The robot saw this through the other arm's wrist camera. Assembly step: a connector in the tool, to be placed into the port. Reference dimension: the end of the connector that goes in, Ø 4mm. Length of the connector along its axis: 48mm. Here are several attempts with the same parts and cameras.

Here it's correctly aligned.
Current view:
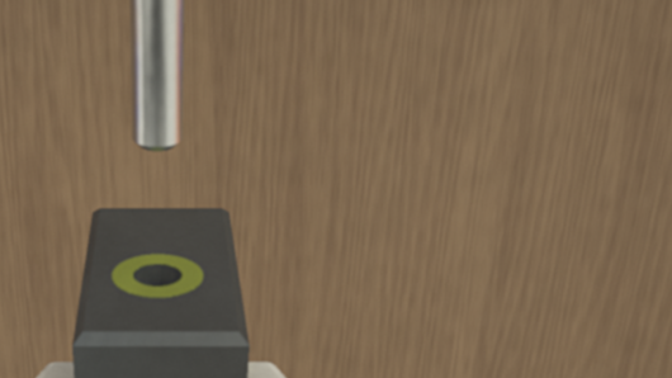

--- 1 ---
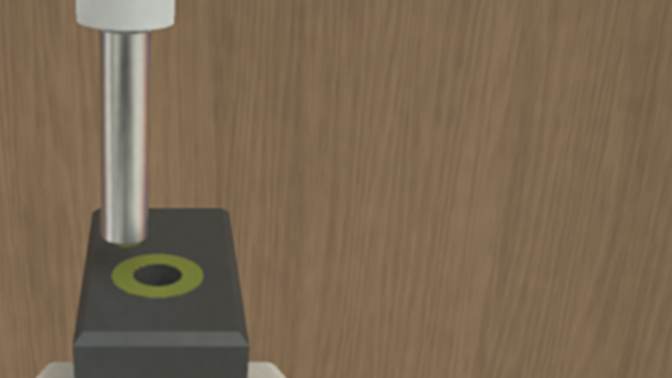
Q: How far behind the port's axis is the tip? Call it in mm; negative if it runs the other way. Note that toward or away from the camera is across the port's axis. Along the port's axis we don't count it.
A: 1.6

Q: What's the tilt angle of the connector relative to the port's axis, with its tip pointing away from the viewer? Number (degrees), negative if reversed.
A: -3

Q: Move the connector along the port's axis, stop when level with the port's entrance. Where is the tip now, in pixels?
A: (125, 267)

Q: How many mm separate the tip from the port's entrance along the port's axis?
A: 2.5 mm

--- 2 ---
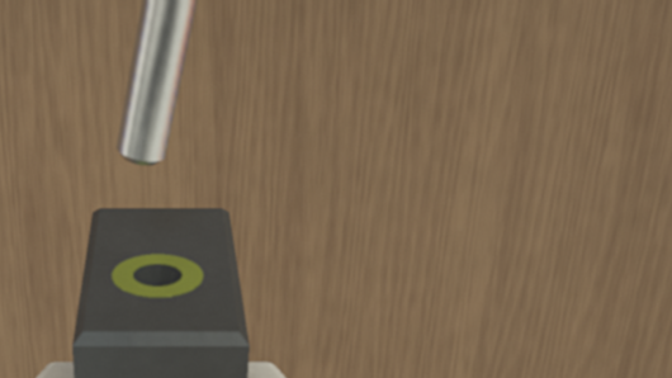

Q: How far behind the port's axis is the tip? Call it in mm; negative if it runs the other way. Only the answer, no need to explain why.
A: -0.2

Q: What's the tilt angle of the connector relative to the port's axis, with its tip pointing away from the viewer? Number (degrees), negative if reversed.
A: 0

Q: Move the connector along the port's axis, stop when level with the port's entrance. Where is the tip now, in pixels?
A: (141, 276)

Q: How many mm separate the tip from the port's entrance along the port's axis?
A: 10.5 mm
